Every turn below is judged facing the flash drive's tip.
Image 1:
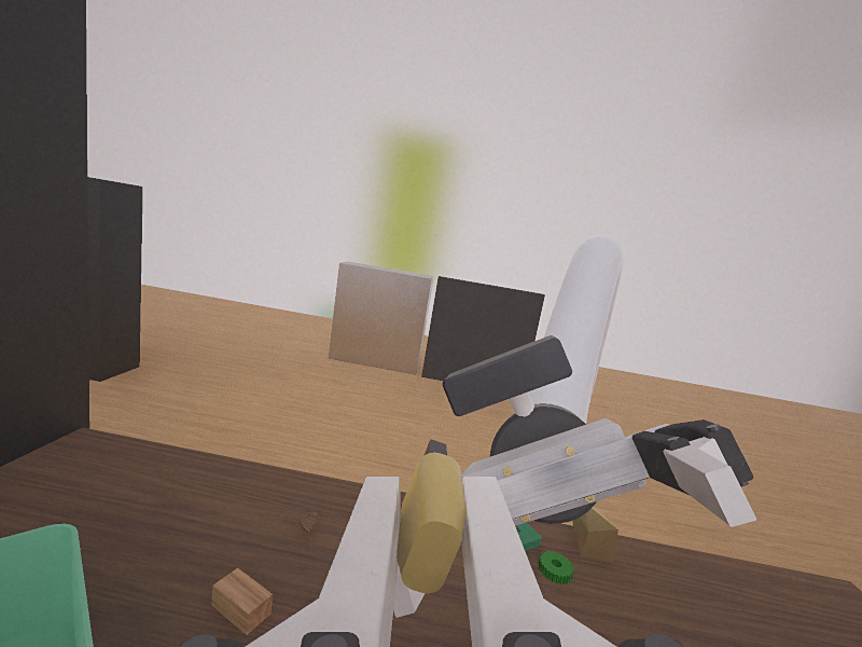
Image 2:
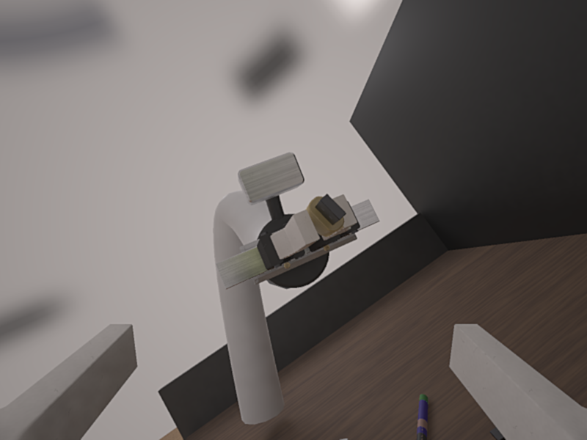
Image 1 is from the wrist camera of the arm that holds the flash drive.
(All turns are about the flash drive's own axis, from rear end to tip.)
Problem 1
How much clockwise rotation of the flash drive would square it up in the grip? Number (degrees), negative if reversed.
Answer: 20
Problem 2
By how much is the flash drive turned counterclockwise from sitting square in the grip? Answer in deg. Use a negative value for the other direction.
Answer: 20
